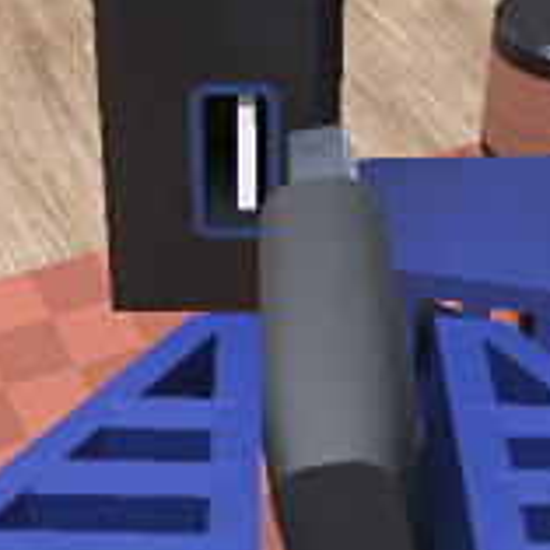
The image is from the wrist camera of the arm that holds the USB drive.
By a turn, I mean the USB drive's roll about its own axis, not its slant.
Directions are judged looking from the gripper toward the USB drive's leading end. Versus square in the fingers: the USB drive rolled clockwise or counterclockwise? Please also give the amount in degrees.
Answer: 13 degrees counterclockwise
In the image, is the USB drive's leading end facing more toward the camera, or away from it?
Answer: away
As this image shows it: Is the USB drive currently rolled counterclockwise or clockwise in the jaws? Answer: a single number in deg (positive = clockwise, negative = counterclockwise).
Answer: -13
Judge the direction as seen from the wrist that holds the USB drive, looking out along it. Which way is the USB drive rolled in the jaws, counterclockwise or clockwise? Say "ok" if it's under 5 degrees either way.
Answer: counterclockwise
